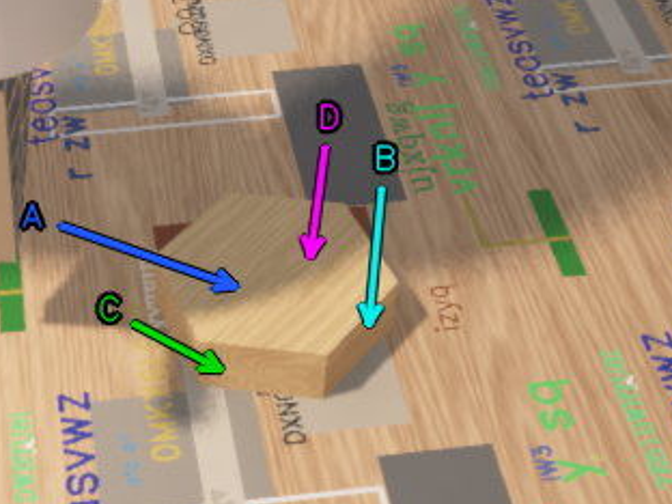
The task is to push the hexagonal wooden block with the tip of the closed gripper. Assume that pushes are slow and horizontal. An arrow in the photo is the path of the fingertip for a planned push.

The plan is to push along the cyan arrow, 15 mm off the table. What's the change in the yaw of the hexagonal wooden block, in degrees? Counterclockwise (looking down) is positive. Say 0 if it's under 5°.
-24
